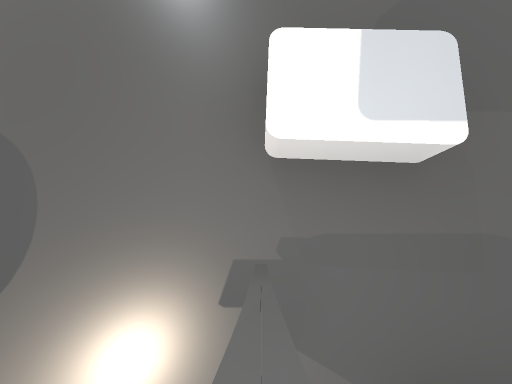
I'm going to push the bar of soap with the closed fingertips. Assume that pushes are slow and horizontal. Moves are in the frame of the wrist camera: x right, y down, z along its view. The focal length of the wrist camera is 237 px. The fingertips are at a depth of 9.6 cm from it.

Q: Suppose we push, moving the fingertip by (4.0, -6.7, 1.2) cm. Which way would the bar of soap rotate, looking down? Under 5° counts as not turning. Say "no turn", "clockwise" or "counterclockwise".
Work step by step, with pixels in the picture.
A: The push goes from (260, 267) to (348, 112).
In the picture, it goes mostly up.
The center of mass is at (353, 98). Projected to the push's height, it's at (356, 94).
The push's line passes through the center of mass.
Pushing up, through the center of mass, slides it with almost no turn.
Answer: no turn

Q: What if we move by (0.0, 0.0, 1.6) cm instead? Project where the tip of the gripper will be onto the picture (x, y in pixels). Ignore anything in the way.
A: (260, 256)

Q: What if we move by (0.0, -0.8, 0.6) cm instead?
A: (260, 245)

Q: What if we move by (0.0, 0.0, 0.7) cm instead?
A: (260, 262)

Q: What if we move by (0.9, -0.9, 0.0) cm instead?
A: (282, 246)
